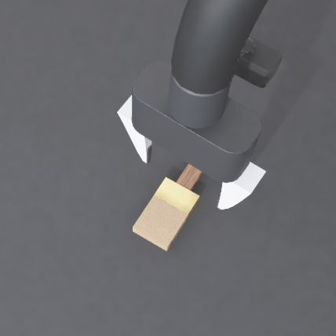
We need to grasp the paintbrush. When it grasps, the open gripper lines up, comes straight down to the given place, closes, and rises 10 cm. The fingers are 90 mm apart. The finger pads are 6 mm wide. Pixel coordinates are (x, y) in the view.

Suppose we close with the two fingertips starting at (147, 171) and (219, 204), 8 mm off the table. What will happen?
It's held firmly, and lifts cleanly.
